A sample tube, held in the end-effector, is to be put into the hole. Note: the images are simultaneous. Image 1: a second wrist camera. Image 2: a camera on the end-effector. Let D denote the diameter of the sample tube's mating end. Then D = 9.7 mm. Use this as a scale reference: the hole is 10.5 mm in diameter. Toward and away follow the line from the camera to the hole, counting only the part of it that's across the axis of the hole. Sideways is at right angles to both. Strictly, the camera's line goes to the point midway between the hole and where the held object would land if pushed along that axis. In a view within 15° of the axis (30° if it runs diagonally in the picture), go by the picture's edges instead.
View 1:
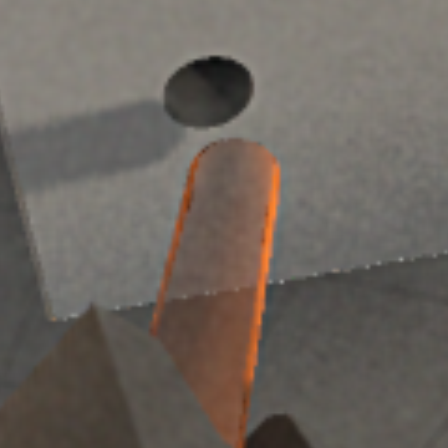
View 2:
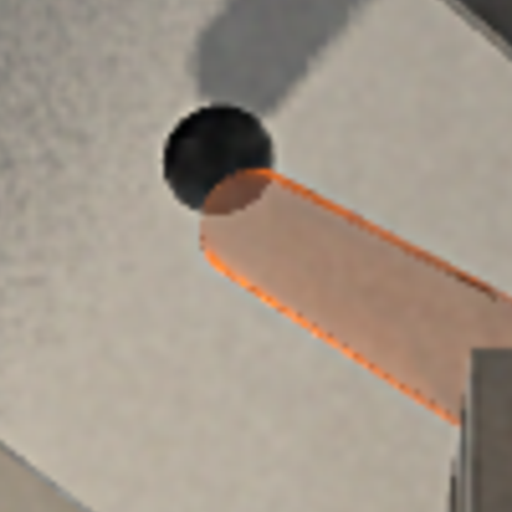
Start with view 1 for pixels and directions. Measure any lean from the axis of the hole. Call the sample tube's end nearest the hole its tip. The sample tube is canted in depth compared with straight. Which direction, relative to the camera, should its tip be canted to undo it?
Toward the camera
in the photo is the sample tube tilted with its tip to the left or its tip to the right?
right
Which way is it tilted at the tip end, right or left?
right
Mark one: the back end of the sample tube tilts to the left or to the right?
left
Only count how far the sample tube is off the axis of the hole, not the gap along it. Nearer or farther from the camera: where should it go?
farther
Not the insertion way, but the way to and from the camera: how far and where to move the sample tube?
0.9 mm farther from the camera
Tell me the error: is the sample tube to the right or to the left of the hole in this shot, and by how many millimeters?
To the right, 0.7 millimeters
